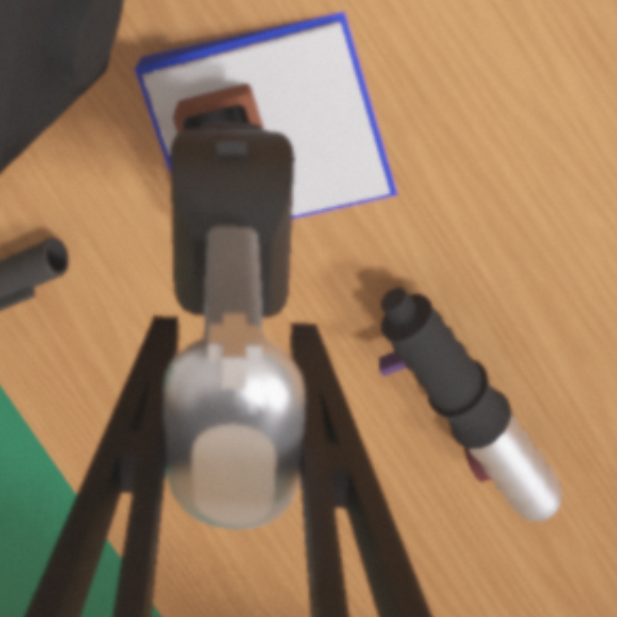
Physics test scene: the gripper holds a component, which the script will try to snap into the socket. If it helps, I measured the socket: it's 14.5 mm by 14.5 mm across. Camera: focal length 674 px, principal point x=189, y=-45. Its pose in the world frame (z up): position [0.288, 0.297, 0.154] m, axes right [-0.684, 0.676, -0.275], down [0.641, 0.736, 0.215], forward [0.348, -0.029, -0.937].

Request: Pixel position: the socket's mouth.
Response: x=221, y=141
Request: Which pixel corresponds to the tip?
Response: x=230, y=145
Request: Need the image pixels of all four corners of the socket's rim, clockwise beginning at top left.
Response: x=182, y=119, x=243, y=104, x=261, y=162, x=201, y=176
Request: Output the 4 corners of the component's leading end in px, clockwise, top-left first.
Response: x=204, y=122, x=257, y=123, x=256, y=168, x=204, y=167
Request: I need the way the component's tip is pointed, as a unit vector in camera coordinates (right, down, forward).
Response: [0.05, -0.32, 0.94]
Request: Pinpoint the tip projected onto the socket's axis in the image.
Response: x=220, y=152
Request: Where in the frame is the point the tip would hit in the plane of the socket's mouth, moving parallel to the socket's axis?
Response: x=232, y=134
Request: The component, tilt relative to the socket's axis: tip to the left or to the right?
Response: Left
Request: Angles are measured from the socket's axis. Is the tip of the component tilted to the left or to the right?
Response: The tip is tilted to the left.
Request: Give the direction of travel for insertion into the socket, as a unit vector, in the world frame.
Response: [0.16, -0.08, -0.98]
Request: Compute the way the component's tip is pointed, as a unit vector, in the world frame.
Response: [0.08, -0.23, -0.97]
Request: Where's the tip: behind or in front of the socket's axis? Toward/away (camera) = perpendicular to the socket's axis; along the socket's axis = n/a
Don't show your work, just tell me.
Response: In front
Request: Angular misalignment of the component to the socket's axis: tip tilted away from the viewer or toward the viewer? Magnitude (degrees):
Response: Toward, 9°
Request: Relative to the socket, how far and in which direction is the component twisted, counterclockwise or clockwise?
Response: It's twisted 18° clockwise.
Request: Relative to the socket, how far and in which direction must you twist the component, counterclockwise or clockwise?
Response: Twist it 18° counterclockwise.
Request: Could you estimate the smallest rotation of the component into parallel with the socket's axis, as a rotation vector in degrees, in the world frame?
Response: [9, -4, 2]
